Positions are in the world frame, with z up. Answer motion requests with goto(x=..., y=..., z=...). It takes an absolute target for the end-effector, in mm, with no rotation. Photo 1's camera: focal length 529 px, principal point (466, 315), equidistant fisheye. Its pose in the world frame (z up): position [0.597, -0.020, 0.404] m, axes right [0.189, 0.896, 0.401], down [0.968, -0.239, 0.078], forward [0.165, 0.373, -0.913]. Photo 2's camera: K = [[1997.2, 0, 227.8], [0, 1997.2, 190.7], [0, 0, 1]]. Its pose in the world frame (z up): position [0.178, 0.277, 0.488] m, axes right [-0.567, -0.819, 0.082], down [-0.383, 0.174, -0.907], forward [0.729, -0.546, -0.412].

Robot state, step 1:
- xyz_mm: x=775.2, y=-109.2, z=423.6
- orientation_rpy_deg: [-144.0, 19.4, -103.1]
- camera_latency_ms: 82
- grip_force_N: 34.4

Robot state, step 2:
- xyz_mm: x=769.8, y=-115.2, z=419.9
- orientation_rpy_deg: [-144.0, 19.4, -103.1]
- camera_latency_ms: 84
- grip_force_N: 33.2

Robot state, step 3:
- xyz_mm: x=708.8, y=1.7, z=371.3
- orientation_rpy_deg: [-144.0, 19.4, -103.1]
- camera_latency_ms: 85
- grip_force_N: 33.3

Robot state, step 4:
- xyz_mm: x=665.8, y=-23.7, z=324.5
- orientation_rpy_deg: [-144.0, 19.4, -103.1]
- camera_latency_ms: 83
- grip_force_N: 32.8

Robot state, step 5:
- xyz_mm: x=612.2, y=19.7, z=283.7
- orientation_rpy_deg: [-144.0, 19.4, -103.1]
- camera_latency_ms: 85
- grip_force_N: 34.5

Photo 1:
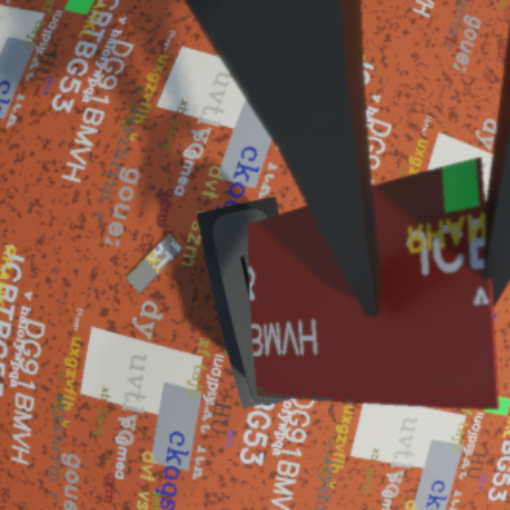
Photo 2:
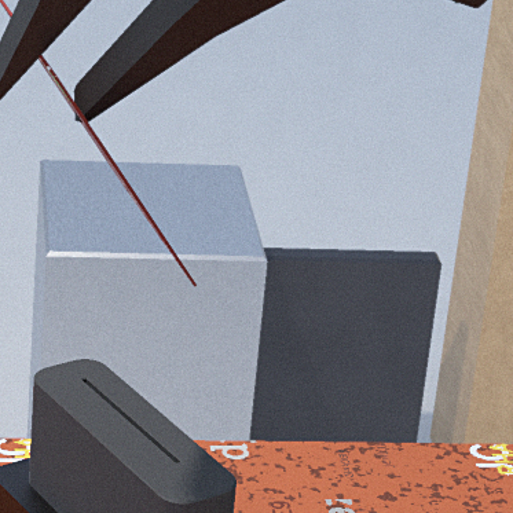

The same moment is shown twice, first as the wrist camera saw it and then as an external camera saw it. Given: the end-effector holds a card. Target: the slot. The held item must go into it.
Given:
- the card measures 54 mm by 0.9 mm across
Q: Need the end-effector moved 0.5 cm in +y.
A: goto(x=612.2, y=24.7, z=283.7)
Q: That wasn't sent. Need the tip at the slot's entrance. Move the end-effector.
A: goto(x=620.5, y=20.1, z=217.5)
